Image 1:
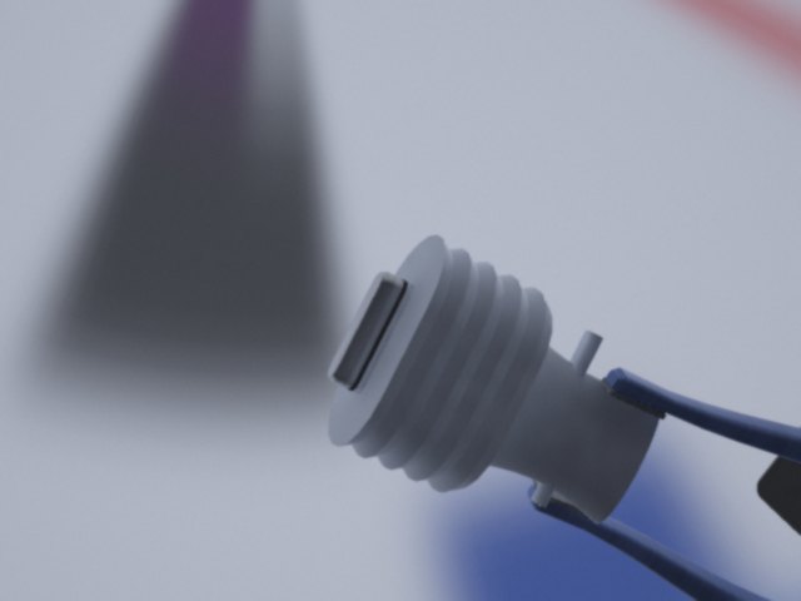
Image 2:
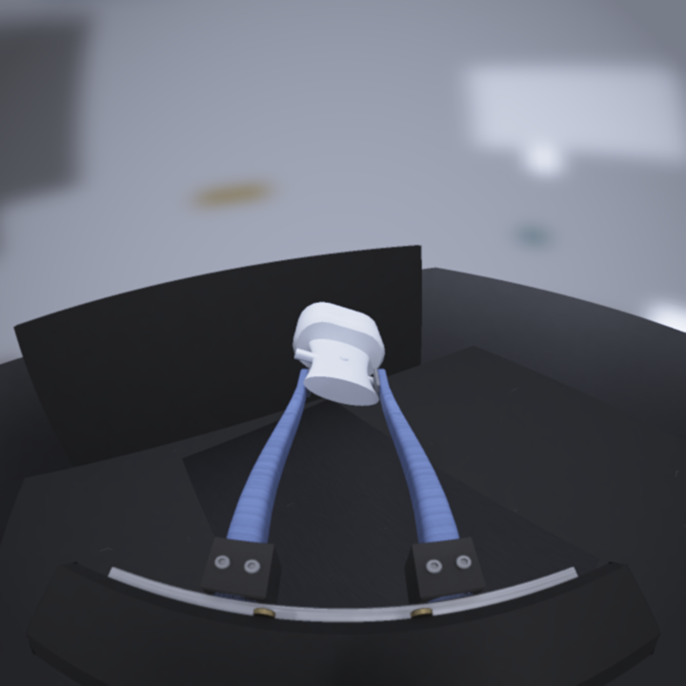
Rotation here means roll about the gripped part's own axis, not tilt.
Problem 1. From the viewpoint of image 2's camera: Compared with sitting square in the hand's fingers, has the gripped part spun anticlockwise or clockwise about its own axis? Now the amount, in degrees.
19° clockwise
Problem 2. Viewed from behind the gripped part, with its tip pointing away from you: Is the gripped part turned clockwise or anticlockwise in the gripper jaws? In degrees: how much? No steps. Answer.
19° clockwise
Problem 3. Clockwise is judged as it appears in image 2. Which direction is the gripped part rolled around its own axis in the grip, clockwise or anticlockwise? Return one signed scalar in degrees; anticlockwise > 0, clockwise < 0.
-19
